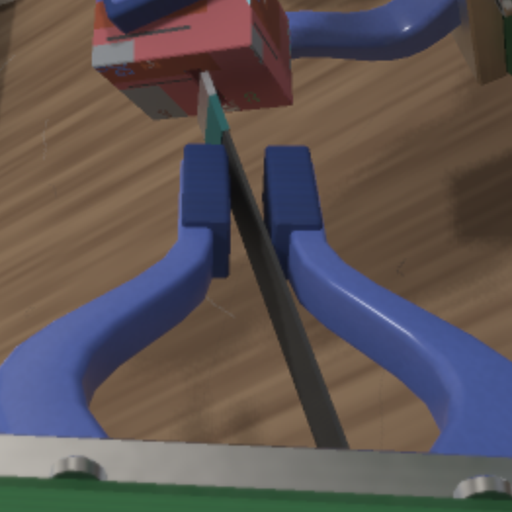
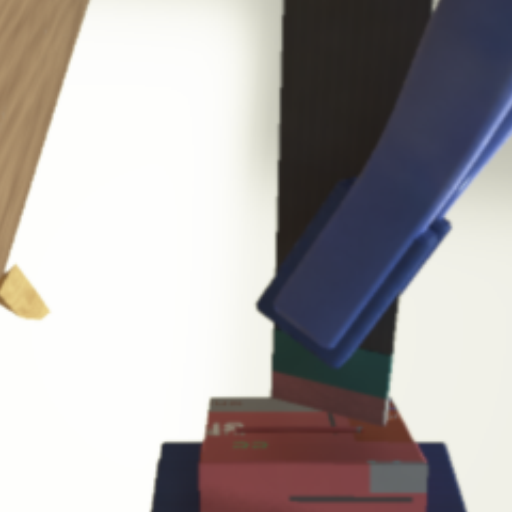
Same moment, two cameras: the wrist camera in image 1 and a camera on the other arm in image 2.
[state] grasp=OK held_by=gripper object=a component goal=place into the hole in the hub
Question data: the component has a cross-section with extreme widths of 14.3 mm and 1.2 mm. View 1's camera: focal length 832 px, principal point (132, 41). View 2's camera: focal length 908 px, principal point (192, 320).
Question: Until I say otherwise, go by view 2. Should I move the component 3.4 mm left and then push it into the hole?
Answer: Not yet. Tilt the component's rear end 2° left and 20° to the far side, pivoting on its leading end. Roll it 23° counterclockwise, as seen from its rear end. Then make that move, and push it straight in.
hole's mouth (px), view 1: (208, 88)
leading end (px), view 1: (202, 96)
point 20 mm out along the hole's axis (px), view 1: (208, 212)
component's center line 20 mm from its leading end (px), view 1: (245, 213)
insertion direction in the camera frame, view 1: [0.04, -0.90, 0.43]
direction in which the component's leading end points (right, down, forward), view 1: [-0.26, -0.80, 0.54]
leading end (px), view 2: (327, 409)
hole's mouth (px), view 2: (298, 429)
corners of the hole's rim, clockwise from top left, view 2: (237, 427), (360, 427), (362, 432), (236, 432)
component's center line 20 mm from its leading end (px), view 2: (337, 263)
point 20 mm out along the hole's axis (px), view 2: (299, 267)
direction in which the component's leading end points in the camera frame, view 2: [0.02, 0.85, 0.52]
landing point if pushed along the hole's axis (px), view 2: (326, 430)
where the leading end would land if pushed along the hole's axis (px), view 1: (202, 80)
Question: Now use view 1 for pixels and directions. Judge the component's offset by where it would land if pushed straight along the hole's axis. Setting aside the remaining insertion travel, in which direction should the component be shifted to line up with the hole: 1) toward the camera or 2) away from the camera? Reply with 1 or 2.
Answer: 2
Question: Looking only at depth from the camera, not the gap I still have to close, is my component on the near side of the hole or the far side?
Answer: It's on the near side.
